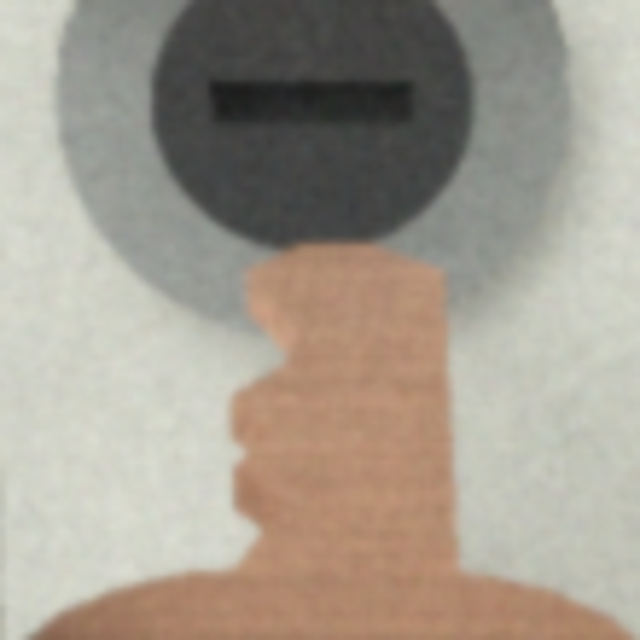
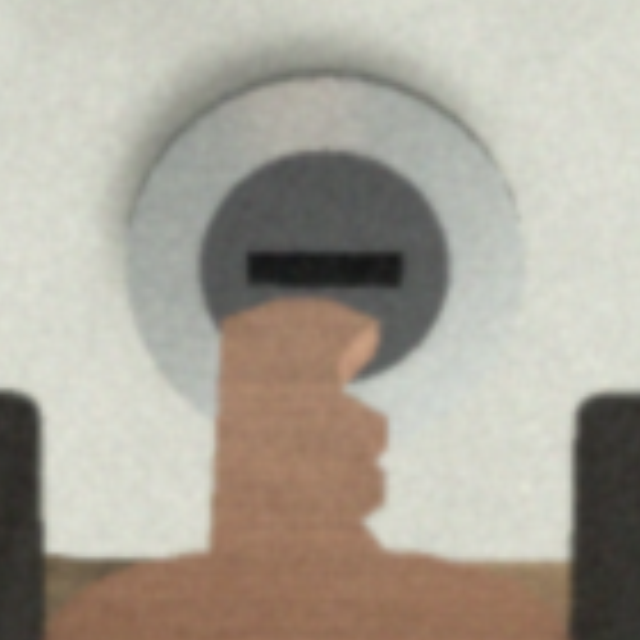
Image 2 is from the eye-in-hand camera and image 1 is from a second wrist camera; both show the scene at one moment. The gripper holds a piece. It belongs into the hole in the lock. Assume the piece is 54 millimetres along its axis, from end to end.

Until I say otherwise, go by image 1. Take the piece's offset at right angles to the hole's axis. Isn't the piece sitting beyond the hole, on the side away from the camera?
Yes
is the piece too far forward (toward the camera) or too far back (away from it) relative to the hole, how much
too far back, 2.4 mm
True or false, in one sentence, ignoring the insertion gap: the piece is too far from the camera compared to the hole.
True, it is too far from the camera.
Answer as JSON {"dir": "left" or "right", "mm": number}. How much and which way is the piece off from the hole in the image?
{"dir": "right", "mm": 1.2}
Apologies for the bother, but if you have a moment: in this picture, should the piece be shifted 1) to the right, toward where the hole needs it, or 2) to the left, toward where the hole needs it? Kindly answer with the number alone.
2
